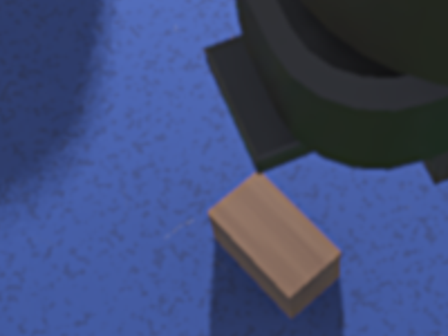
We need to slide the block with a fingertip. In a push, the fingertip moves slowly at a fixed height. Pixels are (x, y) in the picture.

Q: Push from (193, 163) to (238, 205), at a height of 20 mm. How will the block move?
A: It slides along with almost no turn.
